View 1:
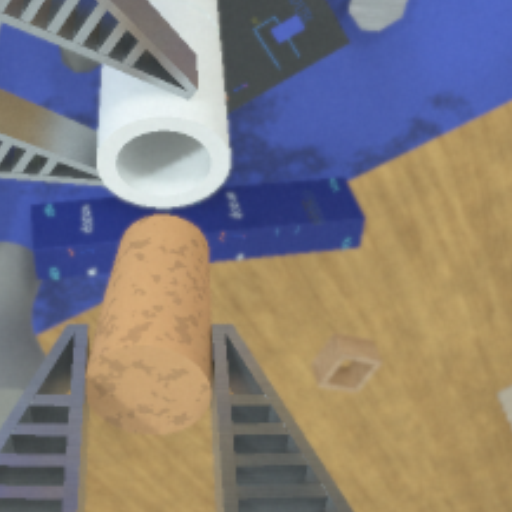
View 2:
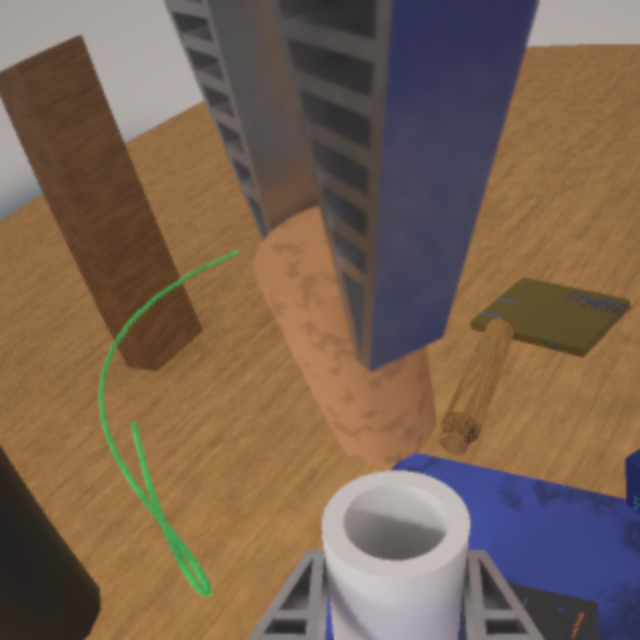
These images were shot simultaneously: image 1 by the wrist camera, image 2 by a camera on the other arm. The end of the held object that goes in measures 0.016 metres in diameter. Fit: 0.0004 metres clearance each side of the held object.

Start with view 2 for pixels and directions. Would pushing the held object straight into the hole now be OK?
No. Swing the held object's back end 11° right and 13° away from the camera, pivoting on its tip. Shift the held object 0.0014 m right and 0.0009 m away from the camera. Then push it straight in.
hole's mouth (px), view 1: [163, 164]
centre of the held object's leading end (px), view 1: [164, 251]
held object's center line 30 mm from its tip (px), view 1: [147, 384]
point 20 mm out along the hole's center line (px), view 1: [164, 254]
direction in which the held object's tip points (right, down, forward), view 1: [0.07, -0.61, 0.79]
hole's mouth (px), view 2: [396, 520]
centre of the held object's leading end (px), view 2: [386, 422]
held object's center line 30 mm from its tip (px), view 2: [331, 256]
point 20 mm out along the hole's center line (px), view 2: [396, 421]
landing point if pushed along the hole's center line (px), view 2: [387, 525]
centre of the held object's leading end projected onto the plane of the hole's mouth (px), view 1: [163, 157]
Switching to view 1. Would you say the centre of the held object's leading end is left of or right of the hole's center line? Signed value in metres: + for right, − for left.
-0.0001
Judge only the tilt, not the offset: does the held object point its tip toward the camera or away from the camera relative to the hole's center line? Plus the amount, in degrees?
away, 16°
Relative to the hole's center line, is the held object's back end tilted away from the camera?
no
